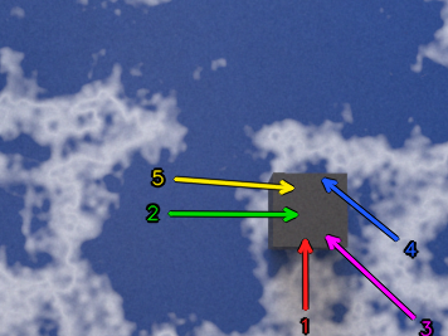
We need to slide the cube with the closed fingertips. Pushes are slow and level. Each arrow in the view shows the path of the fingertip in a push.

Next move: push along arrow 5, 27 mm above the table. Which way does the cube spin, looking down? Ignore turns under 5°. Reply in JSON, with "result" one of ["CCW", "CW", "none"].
{"result": "CW"}
